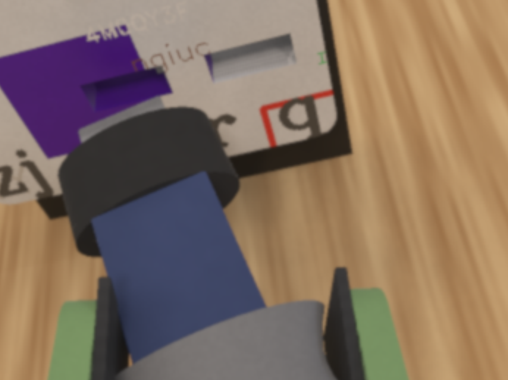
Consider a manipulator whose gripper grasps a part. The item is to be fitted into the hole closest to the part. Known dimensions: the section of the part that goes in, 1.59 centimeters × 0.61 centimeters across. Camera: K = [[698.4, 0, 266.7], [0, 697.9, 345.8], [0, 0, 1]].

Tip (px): [125, 125]

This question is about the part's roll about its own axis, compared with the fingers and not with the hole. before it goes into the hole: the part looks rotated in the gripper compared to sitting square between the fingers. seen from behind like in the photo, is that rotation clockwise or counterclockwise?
counterclockwise
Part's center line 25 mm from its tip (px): [158, 214]

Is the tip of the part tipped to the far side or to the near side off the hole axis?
Far side

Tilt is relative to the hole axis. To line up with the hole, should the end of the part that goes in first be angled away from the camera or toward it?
toward

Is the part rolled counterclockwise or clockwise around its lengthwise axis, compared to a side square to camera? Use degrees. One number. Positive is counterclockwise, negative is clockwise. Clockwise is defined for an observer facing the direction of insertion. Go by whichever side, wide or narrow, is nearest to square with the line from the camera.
5
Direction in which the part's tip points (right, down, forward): [-0.33, -0.76, 0.56]

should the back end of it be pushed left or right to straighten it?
left

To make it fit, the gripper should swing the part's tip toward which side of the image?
Right
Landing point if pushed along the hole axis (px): [127, 89]
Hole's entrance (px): [127, 89]
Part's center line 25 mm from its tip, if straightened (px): [119, 229]
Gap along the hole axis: 10 mm
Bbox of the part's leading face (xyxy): [80, 96, 168, 153]
